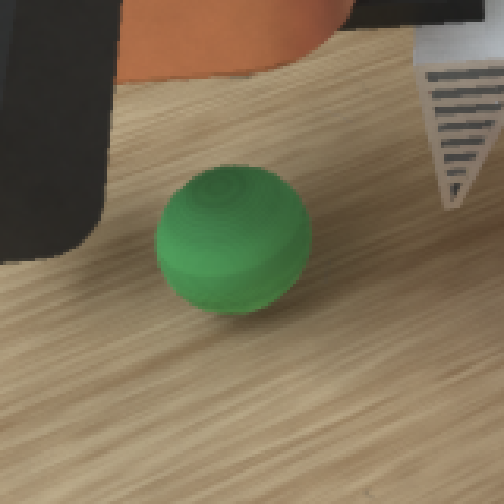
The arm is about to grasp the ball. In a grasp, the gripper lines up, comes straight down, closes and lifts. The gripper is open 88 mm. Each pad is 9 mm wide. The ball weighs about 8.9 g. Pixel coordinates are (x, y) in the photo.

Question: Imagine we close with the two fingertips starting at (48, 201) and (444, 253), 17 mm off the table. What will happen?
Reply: It's held firmly, and lifts cleanly.
